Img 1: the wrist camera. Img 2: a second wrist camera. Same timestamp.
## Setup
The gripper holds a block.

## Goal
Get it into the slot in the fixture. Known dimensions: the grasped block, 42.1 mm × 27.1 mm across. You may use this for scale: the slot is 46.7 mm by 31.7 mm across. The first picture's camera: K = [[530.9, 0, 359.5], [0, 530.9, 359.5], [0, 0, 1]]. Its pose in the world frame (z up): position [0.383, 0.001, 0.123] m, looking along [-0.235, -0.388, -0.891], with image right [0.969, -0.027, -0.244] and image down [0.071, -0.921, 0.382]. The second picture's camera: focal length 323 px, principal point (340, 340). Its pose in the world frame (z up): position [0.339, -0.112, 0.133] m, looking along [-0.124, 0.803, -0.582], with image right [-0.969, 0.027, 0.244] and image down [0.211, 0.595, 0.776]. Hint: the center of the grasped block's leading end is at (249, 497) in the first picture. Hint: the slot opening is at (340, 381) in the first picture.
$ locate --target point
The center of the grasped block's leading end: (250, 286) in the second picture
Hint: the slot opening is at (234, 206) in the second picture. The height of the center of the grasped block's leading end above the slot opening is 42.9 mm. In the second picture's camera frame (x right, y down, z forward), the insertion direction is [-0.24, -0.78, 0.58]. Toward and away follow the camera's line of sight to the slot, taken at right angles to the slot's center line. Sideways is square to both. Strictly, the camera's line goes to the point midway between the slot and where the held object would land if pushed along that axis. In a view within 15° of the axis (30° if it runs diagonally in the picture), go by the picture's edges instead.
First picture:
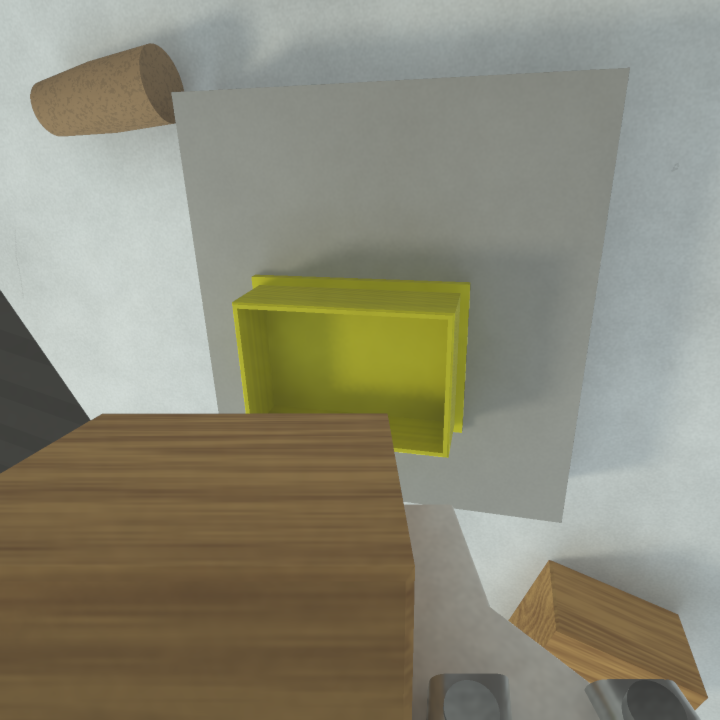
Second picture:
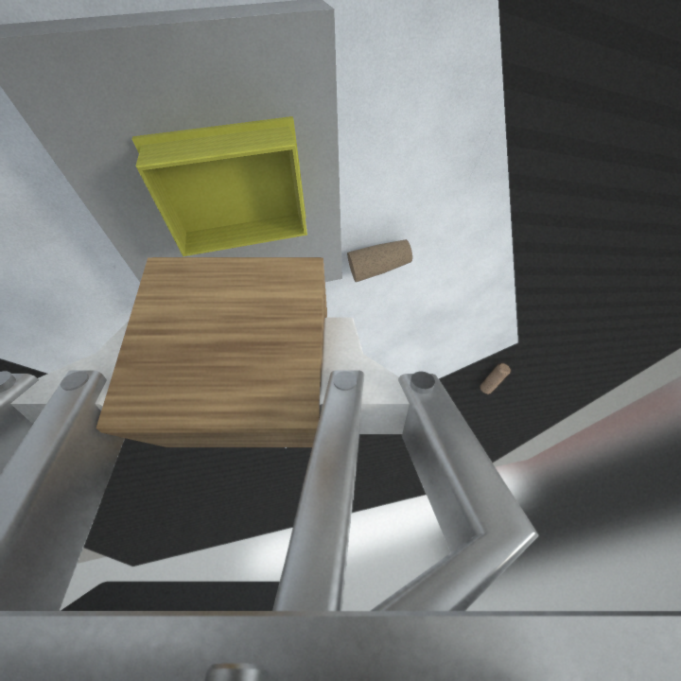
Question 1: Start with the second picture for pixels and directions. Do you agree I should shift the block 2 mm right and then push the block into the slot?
No. That move goes the wrong way. Swing the block's rear end 12 degrees right and 15 degrees toward the camera, pivoting on its leading end. Move the block 2 mm left. Then push it straight in.
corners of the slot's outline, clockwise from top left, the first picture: (237, 308), (448, 319), (442, 453), (252, 432)
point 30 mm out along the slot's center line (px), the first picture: (292, 453)
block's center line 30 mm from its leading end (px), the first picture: (186, 631)
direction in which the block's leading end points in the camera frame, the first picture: [0.00, -0.18, 0.98]
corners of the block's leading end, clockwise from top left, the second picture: (153, 257), (320, 257), (325, 309), (196, 309)
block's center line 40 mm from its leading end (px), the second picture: (230, 434)
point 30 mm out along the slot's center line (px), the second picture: (239, 259)
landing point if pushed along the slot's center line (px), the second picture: (240, 205)
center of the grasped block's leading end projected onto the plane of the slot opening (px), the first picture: (331, 380)

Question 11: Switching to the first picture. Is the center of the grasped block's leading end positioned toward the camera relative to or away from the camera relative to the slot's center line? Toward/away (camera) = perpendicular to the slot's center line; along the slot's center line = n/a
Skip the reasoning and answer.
away

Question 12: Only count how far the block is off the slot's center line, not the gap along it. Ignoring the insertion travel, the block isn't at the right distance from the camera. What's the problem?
It's too far from the camera.
